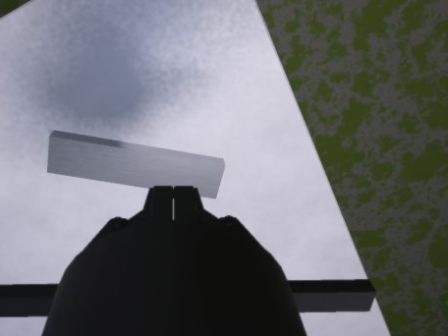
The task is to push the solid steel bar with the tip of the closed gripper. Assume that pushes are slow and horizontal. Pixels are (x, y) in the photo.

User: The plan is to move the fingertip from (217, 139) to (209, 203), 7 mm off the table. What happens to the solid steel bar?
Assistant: It slides, and turns clockwise by about 30° (seen from above).
